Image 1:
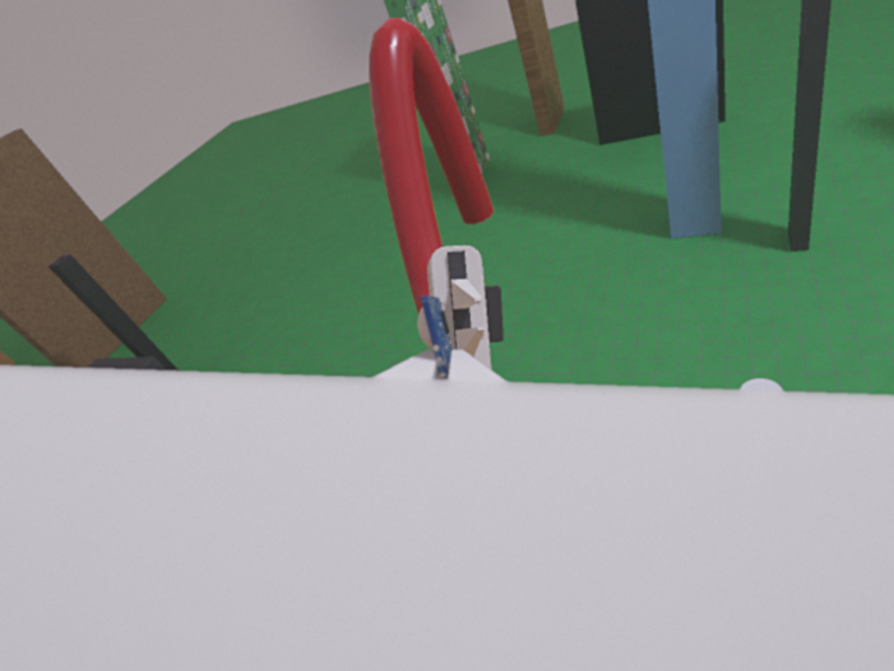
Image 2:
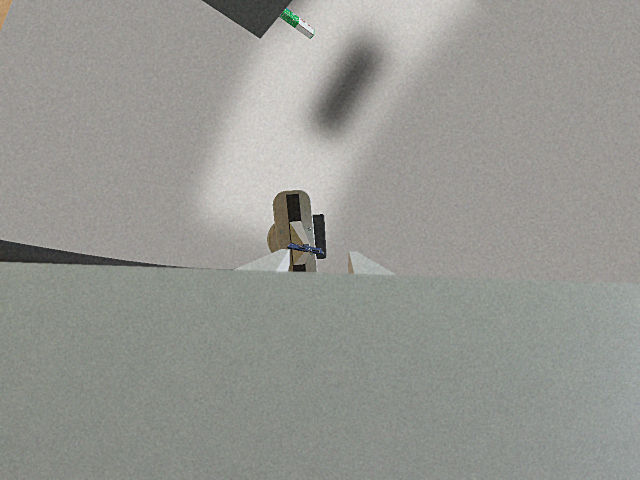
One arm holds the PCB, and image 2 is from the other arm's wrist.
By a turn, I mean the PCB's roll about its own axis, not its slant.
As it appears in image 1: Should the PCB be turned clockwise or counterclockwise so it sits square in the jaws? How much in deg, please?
Clockwise, 16°
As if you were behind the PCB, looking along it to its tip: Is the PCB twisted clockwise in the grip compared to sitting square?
No
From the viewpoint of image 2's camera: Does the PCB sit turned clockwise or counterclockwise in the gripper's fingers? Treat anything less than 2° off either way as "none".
Clockwise
